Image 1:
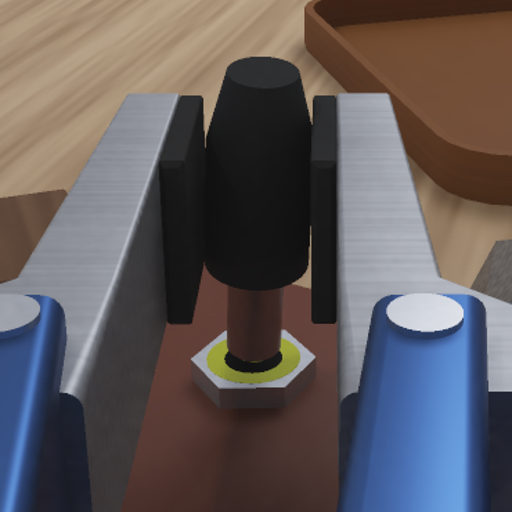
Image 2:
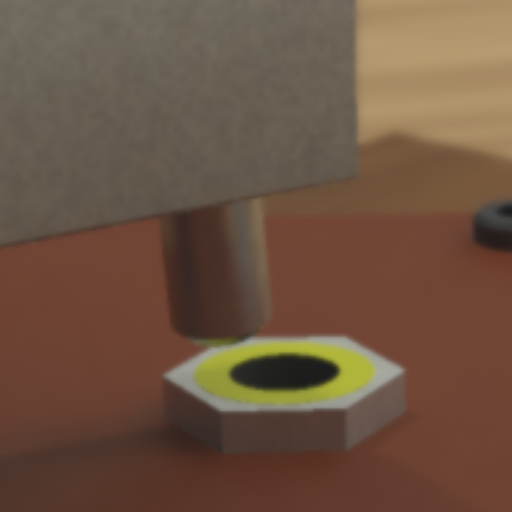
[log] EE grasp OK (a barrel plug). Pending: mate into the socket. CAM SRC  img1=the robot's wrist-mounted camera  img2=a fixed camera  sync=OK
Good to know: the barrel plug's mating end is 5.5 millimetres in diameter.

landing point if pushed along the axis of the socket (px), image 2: (223,387)
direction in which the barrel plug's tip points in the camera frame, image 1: [-0.06, 0.87, 0.48]
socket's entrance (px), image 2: (284,373)
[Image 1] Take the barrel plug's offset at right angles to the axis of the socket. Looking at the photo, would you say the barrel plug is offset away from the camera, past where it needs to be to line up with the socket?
No
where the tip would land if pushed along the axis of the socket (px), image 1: (254,377)
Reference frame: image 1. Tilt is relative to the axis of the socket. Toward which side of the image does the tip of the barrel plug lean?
Left
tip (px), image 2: (222,331)
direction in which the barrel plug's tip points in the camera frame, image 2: [0.04, 0.93, 0.37]
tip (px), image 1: (253,350)
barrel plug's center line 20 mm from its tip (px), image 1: (259,180)
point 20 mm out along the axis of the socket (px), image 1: (248,184)
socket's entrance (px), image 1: (253,358)
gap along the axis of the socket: 3 mm
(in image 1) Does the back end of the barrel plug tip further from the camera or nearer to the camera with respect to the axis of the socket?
nearer
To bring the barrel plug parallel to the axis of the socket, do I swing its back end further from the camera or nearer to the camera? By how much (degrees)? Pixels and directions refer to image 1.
further, 7°
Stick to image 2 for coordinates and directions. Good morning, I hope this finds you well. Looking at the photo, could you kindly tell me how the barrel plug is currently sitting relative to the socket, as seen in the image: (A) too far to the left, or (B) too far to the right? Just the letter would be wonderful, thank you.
A
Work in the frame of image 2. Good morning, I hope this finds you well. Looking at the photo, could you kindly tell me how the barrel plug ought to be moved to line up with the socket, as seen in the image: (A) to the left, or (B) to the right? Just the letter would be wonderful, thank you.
B
